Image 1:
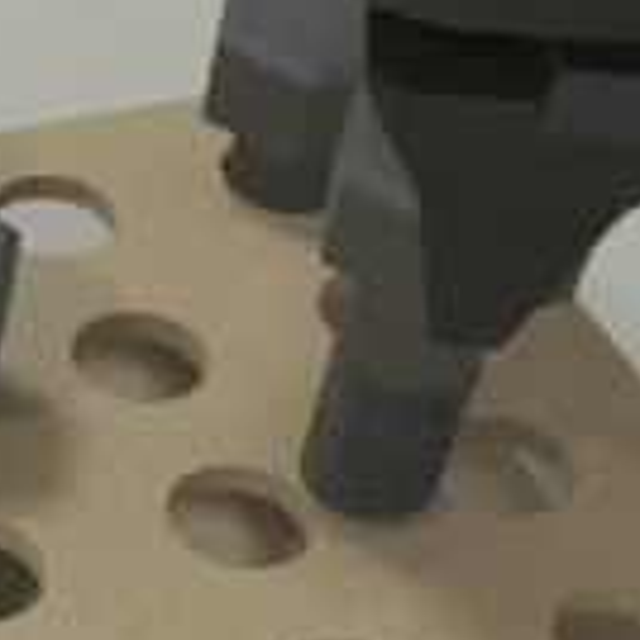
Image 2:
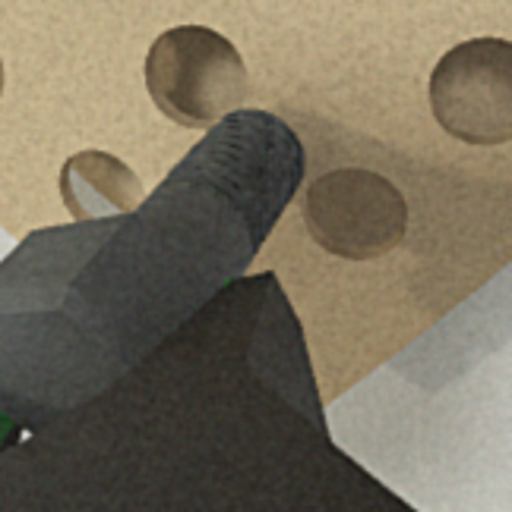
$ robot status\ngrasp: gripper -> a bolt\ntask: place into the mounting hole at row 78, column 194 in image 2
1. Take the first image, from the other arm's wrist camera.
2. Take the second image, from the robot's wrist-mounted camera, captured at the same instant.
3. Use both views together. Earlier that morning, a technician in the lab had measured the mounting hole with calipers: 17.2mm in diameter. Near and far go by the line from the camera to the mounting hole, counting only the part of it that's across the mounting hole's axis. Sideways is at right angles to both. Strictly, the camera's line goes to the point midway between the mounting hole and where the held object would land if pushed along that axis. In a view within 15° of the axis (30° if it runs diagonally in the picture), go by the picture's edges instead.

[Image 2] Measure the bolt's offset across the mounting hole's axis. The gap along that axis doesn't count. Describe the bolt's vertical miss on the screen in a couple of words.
Too far down
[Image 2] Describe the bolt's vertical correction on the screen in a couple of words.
Move it up
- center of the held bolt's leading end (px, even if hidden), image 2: (257, 153)
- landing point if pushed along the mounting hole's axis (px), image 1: (359, 497)
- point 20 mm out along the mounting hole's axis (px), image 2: (145, 128)
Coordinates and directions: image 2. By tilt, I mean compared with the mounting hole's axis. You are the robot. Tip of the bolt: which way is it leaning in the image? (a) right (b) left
a
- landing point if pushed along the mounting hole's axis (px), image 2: (263, 143)
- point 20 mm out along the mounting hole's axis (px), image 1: (273, 391)
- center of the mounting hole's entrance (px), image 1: (240, 516)
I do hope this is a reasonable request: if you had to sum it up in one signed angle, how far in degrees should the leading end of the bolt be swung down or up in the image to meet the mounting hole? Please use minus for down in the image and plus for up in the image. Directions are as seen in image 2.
-2°
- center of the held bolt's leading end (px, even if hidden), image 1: (366, 474)
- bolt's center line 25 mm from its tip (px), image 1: (415, 331)
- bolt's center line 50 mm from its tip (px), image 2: (91, 378)
